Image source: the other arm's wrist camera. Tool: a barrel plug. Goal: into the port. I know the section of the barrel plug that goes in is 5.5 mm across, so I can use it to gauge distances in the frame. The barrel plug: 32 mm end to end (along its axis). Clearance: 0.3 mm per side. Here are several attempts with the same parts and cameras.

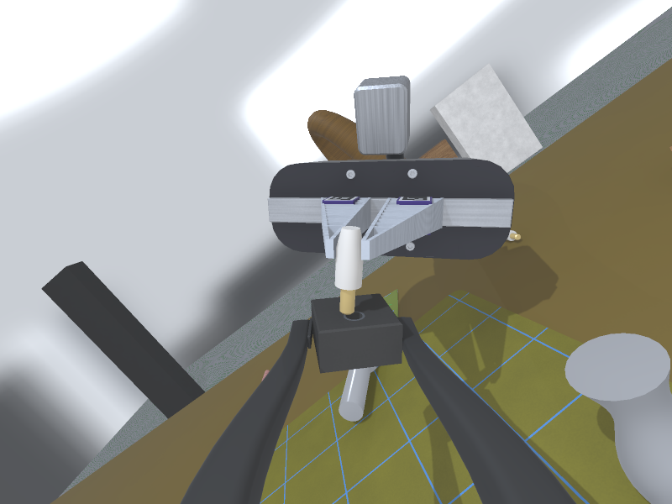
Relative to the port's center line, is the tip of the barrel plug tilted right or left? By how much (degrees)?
4° left

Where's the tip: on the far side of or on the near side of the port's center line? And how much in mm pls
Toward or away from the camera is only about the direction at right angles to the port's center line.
2.2 mm to the far side
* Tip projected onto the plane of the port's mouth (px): (346, 313)
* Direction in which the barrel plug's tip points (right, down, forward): [-0.04, 0.96, 0.28]
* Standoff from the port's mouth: 0.3 mm

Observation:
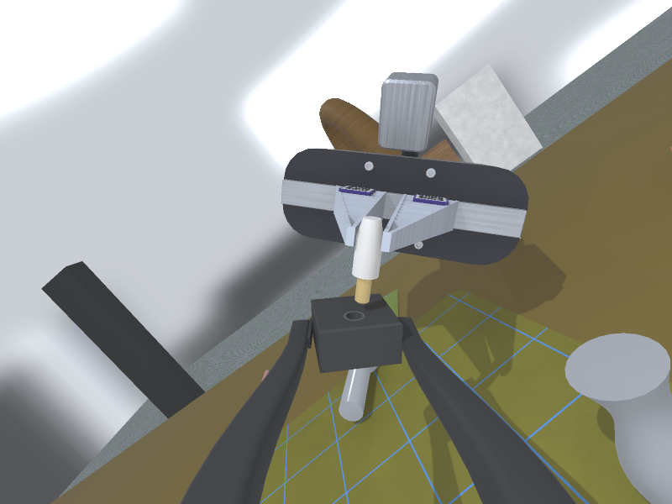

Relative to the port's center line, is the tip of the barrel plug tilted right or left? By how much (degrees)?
7° left

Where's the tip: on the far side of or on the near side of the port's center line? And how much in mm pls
4.7 mm to the far side
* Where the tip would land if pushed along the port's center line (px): (361, 310)
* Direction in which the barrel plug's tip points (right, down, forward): [-0.09, 0.95, 0.29]
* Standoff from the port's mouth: 3.4 mm

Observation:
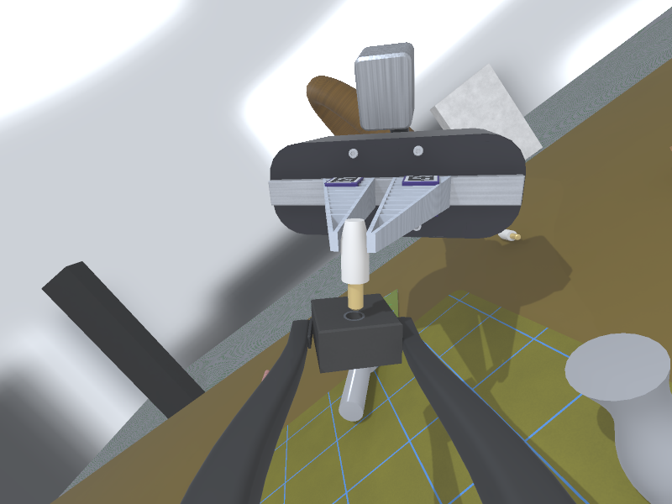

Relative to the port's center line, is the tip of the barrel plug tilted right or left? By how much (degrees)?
0°

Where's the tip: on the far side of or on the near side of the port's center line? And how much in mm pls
1.0 mm to the near side
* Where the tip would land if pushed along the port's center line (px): (355, 317)
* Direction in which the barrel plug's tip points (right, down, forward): [0.03, 0.96, 0.27]
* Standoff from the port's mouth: 3.5 mm

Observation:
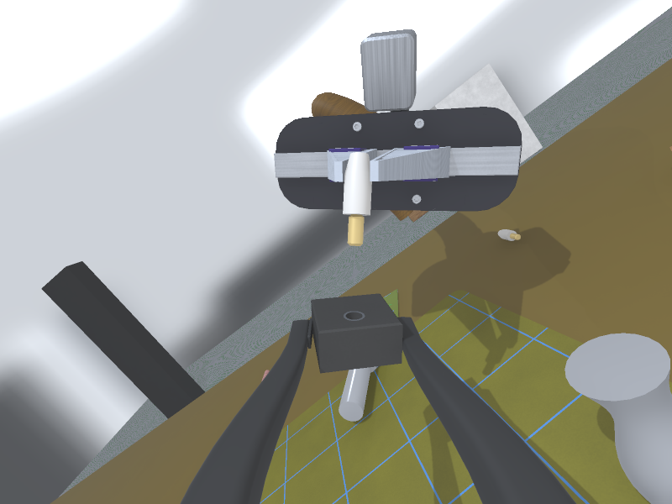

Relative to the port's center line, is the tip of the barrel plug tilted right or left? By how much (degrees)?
4° left

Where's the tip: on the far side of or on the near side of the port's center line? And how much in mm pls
3.8 mm to the far side
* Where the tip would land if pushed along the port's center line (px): (355, 311)
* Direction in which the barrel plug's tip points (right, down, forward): [-0.04, 1.00, 0.05]
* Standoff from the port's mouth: 25.5 mm

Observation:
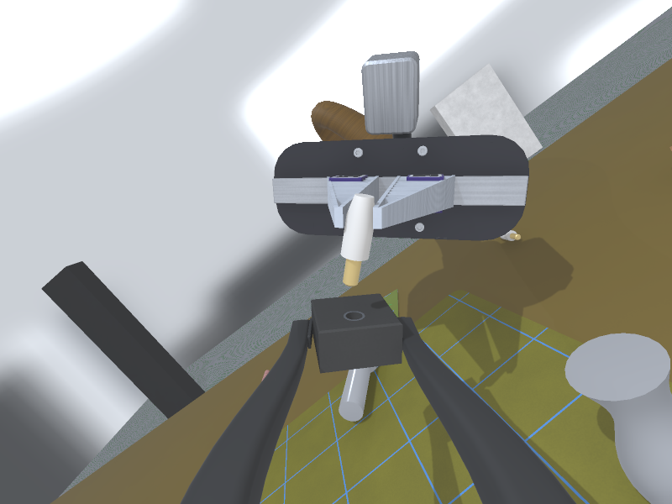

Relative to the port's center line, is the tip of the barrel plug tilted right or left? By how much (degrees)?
9° left

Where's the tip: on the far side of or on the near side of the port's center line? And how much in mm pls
0.5 mm to the far side
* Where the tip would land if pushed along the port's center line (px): (350, 315)
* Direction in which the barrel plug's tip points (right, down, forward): [-0.13, 0.93, 0.33]
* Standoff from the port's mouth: 12.1 mm

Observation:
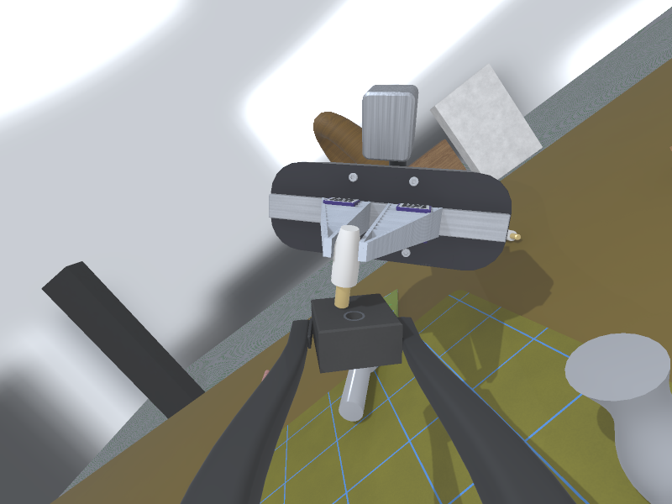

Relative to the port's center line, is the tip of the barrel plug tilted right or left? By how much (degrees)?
7° left

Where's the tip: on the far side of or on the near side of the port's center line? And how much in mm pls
7.5 mm to the far side
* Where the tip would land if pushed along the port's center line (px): (341, 307)
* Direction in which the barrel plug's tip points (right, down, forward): [-0.09, 0.91, 0.40]
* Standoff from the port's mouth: 0.5 mm

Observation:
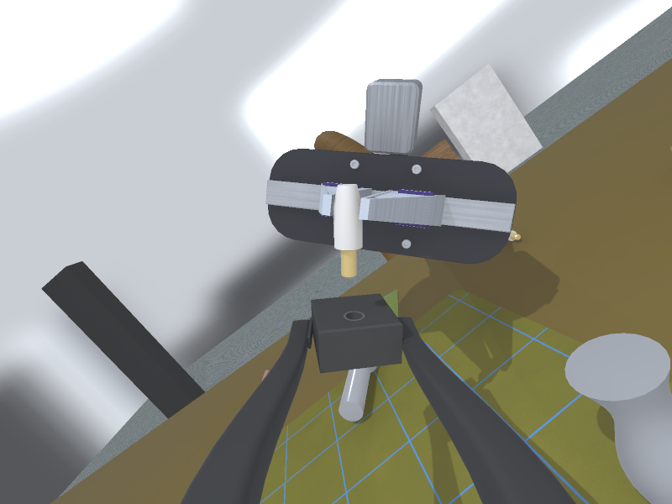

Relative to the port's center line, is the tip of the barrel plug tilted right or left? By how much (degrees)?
0°

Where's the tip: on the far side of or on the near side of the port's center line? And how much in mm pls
0.4 mm to the far side
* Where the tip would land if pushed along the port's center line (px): (349, 315)
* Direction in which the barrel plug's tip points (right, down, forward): [0.03, 0.96, 0.27]
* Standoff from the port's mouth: 15.1 mm

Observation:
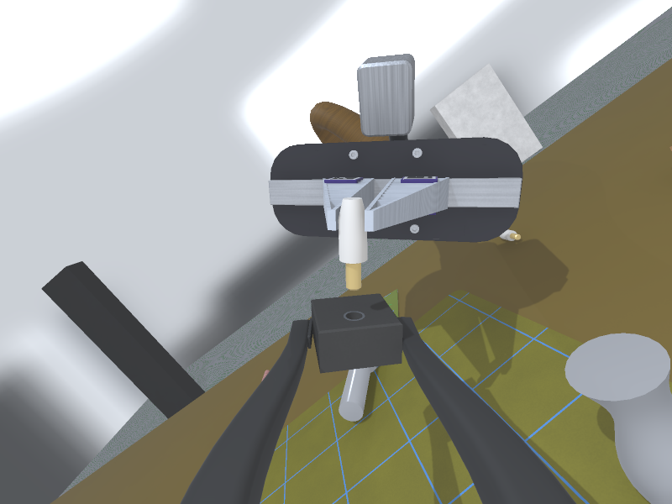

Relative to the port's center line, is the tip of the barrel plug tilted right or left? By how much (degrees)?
0°

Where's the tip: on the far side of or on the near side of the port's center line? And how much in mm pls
0.0 mm
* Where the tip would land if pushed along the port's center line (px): (354, 315)
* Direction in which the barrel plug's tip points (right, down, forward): [0.03, 0.96, 0.27]
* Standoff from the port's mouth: 10.6 mm
